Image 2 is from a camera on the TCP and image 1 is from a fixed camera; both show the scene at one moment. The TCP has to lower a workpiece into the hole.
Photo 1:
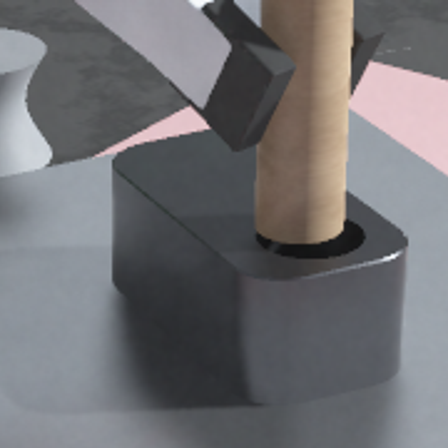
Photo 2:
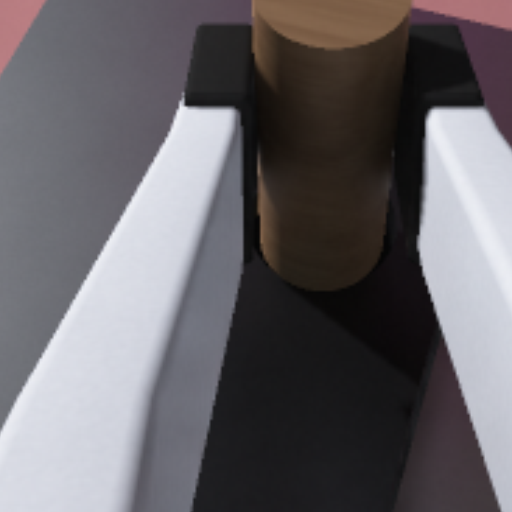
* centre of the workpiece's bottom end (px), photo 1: [299, 225]
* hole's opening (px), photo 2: [322, 222]
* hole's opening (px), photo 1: [310, 235]
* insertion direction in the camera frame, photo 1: [0.06, 0.84, 0.54]
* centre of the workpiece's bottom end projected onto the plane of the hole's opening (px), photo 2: [321, 241]
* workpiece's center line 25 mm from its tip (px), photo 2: [326, 136]
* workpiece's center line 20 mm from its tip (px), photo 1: [302, 134]
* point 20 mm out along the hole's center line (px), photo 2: [325, 143]
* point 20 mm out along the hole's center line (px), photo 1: [313, 144]
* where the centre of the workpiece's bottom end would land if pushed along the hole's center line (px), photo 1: [298, 230]
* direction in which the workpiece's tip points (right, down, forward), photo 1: [0.06, 0.84, 0.54]
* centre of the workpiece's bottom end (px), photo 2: [321, 237]
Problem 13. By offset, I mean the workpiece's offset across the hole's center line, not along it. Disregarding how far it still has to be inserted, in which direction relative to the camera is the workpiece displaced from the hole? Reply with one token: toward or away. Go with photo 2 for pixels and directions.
toward
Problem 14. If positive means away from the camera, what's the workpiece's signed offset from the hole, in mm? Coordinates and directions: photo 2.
-3 mm
